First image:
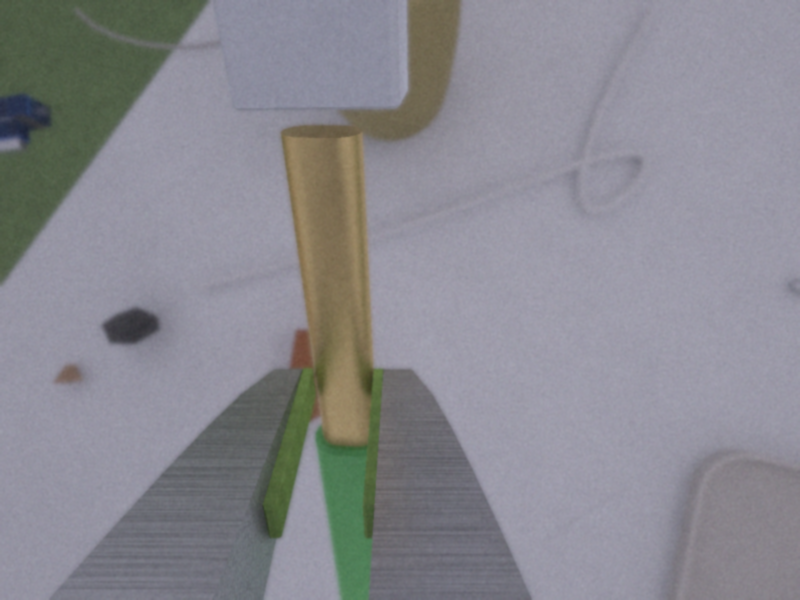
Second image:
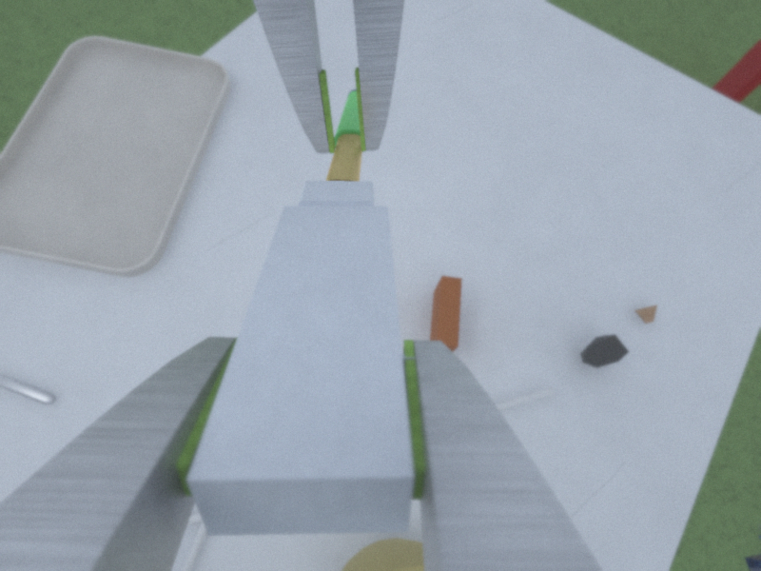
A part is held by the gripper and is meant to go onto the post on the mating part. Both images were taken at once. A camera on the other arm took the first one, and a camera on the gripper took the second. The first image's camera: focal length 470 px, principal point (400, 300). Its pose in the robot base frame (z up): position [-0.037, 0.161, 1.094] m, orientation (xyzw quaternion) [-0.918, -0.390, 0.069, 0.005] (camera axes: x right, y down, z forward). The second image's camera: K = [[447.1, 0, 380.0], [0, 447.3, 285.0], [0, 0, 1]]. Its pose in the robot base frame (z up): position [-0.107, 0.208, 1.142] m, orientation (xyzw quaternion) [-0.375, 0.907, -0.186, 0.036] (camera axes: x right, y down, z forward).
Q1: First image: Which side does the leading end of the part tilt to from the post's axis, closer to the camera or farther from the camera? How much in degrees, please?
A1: 3° closer
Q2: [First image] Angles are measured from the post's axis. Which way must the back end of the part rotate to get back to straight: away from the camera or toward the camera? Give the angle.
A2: Toward the camera, 3°
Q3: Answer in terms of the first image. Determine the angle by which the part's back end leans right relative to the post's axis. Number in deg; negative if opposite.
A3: 0
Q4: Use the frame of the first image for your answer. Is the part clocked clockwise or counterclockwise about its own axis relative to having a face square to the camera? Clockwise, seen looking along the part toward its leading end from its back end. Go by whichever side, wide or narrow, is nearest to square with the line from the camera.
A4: clockwise
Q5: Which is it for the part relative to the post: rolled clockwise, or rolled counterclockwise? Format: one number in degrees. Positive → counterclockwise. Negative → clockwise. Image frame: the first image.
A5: 0
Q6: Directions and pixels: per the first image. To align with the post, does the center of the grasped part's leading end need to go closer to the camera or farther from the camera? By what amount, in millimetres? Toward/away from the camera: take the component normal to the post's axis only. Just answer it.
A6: 3 mm closer
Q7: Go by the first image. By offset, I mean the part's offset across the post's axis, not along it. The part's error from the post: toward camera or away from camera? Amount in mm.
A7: Away from camera, 3 mm.
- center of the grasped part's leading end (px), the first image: (328, 100)
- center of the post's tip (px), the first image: (321, 130)
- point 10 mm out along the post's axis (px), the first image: (310, 18)
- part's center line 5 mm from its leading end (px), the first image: (323, 47)
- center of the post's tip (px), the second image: (341, 189)
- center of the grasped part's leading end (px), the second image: (339, 206)
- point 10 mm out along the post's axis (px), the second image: (338, 205)
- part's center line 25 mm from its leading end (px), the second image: (333, 259)
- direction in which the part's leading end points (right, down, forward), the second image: [-0.03, -0.57, 0.82]
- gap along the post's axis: 2 mm
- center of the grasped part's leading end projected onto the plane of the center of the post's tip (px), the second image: (340, 202)
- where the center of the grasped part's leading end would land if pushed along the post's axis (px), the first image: (330, 123)
